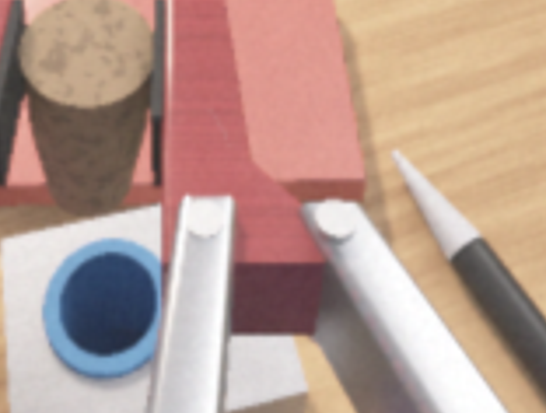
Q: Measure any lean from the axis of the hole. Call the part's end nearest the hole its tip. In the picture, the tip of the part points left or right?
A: left
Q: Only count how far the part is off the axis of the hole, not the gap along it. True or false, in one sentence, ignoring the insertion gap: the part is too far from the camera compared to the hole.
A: True, it is too far from the camera.
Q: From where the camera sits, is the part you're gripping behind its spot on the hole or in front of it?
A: Behind
